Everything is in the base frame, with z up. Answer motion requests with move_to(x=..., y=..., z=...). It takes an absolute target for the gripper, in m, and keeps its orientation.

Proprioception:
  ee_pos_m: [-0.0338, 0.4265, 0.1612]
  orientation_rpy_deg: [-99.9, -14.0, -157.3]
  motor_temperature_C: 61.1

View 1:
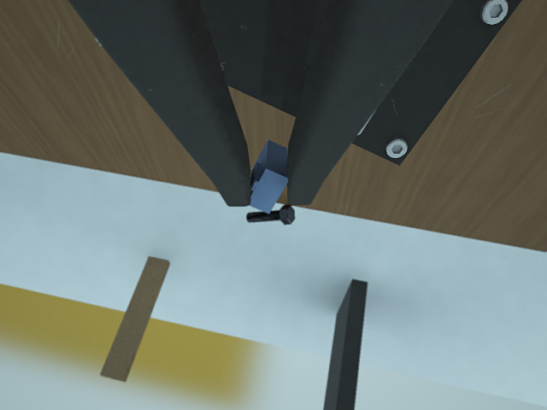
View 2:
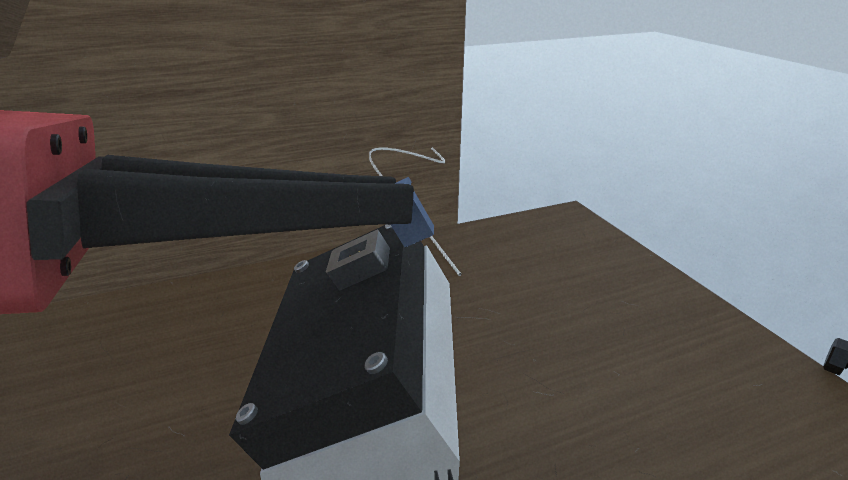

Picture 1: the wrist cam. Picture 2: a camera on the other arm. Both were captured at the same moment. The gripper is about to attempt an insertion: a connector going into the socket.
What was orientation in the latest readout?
[-99.9, -14.0, -157.3]
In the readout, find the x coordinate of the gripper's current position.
-0.0338
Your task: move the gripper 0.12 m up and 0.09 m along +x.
move_to(x=0.0562, y=0.4265, z=0.2812)
